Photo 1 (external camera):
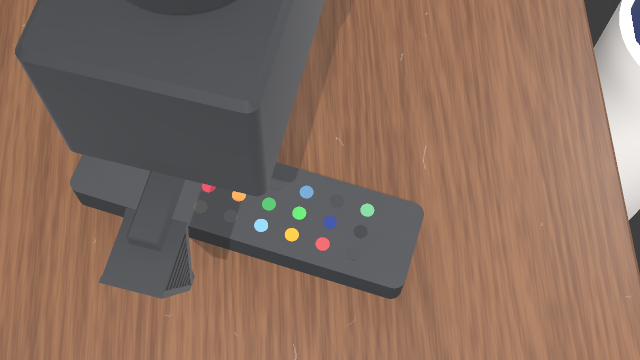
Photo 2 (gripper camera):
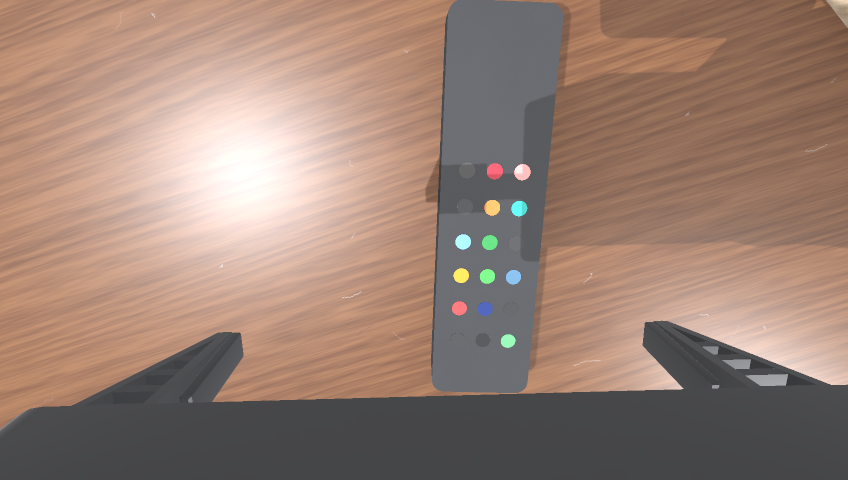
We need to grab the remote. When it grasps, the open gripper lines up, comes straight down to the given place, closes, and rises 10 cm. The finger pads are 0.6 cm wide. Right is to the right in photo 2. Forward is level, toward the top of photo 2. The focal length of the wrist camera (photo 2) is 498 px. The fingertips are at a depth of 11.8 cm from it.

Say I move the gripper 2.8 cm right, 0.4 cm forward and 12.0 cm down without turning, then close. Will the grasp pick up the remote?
Yes.

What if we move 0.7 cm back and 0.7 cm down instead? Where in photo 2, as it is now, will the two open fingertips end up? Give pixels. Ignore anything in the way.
[254, 356] and [628, 346]

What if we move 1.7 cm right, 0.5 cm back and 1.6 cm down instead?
[326, 333] and [674, 324]

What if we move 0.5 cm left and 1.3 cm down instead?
[241, 320] and [602, 311]

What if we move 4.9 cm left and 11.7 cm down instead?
[221, 228] and [426, 223]

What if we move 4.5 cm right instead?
[433, 342] and [829, 332]

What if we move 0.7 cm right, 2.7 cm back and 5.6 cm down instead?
[321, 341] and [585, 334]
